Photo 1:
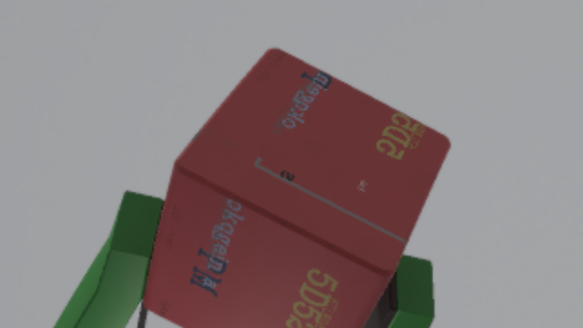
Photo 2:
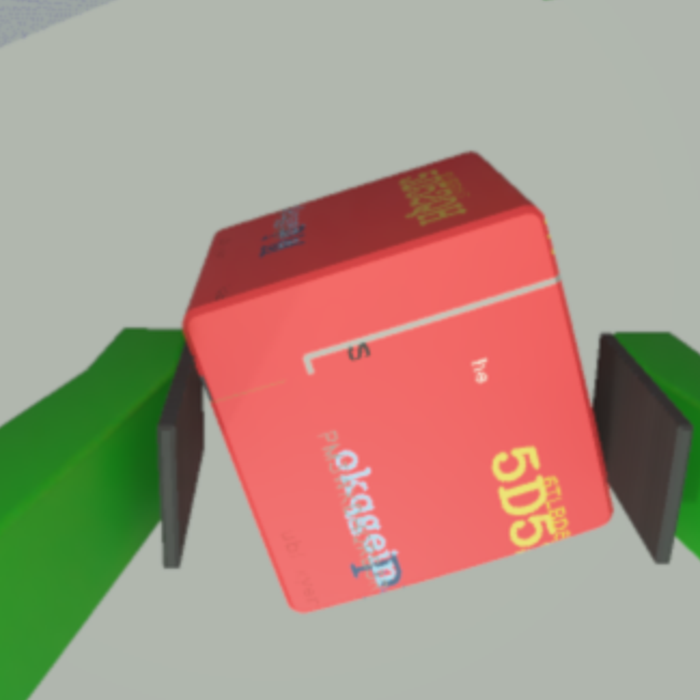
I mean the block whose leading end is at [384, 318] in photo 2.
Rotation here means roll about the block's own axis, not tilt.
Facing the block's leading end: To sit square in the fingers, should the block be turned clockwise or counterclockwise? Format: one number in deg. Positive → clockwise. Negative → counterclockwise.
-19
